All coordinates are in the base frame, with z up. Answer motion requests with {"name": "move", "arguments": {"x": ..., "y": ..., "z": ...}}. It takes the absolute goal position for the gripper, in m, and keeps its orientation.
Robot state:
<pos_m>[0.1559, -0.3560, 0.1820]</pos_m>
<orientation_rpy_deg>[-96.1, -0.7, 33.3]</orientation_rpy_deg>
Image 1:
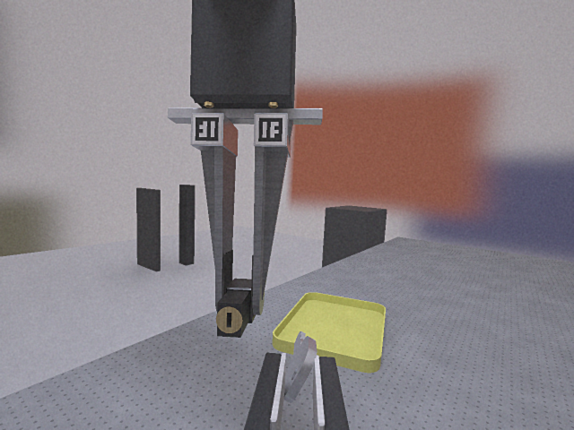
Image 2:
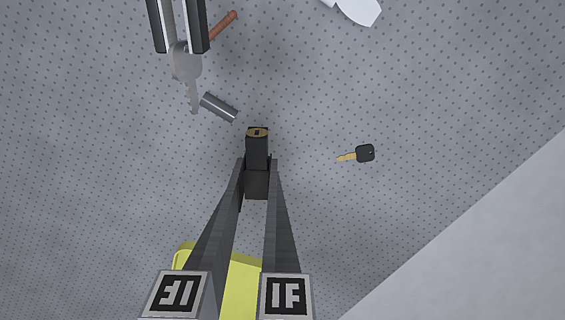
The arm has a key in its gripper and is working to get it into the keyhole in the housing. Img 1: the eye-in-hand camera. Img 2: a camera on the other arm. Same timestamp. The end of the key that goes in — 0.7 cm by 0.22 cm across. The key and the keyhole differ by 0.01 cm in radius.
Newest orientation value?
[-96.1, -0.7, 33.3]
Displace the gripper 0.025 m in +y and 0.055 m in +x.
{"name": "move", "arguments": {"x": 0.2109, "y": -0.3310, "z": 0.1820}}
